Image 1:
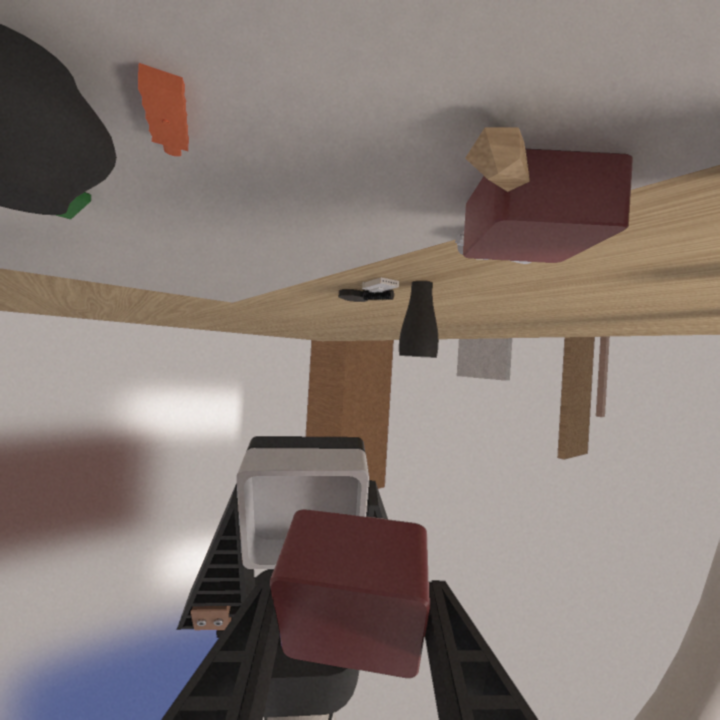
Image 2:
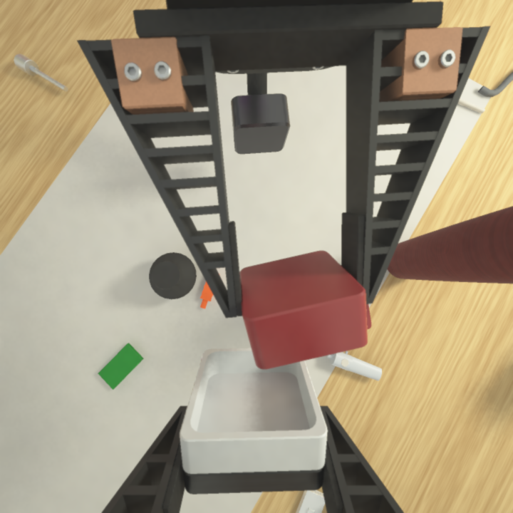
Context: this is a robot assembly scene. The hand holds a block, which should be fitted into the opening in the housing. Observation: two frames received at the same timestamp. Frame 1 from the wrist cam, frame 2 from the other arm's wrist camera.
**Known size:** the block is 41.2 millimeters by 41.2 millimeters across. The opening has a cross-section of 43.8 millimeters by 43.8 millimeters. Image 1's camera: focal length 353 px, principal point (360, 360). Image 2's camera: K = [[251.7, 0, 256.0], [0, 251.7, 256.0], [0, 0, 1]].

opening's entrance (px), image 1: (303, 522)
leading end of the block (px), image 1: (359, 557)
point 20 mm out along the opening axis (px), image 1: (298, 567)
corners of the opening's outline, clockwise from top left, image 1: (243, 475), (362, 476), (356, 563), (248, 565)
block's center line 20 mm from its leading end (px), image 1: (349, 624)
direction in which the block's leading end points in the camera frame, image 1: [0.14, -0.46, 0.88]
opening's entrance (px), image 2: (253, 382)
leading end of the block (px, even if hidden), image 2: (299, 323)
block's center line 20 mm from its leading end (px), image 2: (292, 282)
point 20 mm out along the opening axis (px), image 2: (252, 339)
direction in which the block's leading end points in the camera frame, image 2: [0.20, 0.90, 0.38]
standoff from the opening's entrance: 23 mm
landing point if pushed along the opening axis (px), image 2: (297, 369)
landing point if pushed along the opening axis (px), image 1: (355, 506)
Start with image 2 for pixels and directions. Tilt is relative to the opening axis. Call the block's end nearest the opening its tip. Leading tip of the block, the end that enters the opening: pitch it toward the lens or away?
Toward the lens
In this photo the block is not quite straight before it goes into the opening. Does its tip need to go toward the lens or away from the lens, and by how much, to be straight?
Toward the lens, 10°
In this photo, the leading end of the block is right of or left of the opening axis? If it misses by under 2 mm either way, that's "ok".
right
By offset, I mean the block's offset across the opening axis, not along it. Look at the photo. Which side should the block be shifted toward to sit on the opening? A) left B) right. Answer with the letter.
A
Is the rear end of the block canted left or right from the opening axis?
left
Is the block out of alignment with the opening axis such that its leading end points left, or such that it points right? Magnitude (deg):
right, 11 degrees
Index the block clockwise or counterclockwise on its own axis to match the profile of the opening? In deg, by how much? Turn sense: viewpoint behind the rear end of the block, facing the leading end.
clockwise, 3 degrees
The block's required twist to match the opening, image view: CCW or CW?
CW
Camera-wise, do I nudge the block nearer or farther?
nearer
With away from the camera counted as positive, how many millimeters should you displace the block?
-10 mm
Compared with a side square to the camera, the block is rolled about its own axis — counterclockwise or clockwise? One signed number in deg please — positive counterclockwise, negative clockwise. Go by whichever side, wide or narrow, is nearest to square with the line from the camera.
8
